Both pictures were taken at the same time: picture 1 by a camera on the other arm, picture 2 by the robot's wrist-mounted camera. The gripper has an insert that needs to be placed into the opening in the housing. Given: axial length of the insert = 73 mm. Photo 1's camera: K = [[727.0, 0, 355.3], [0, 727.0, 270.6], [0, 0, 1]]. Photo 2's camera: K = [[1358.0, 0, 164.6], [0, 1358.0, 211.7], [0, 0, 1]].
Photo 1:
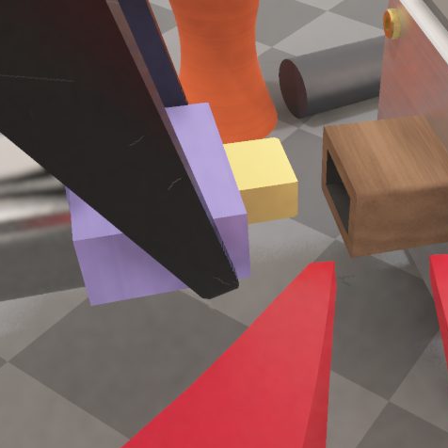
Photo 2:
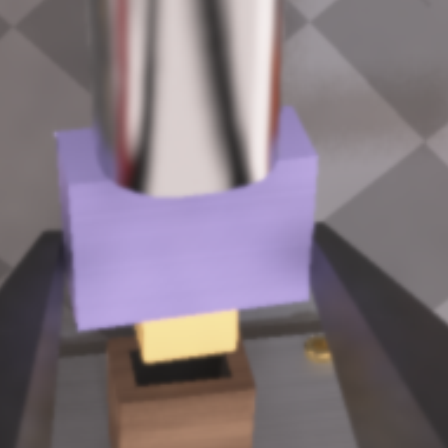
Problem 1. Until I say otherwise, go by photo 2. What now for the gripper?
Move the insert 0.7 mm to the left and 5.0 mm further from the camera. Then guide it straight in.
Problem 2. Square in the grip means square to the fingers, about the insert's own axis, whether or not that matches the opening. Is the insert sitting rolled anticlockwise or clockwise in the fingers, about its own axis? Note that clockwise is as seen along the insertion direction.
Anticlockwise
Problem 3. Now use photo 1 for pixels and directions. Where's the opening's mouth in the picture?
[337, 191]
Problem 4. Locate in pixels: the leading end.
[288, 175]
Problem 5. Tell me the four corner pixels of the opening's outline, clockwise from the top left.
[327, 148], [350, 198], [347, 235], [325, 184]
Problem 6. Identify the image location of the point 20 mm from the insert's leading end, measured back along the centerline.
[168, 193]
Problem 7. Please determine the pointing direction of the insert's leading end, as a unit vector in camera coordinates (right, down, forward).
[0.95, -0.18, 0.26]
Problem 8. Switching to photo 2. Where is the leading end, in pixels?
[185, 341]
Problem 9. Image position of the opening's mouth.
[180, 363]
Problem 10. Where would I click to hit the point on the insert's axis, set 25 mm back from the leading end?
[185, 201]
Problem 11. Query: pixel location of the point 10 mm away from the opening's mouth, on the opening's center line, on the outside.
[181, 313]
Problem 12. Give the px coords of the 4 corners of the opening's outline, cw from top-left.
[128, 350], [222, 341], [232, 377], [136, 387]
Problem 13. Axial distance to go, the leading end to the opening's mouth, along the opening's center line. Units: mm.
9.0 mm
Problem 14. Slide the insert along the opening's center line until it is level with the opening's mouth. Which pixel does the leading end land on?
[184, 386]
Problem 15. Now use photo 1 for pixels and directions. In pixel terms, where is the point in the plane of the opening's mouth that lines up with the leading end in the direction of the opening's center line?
[338, 169]
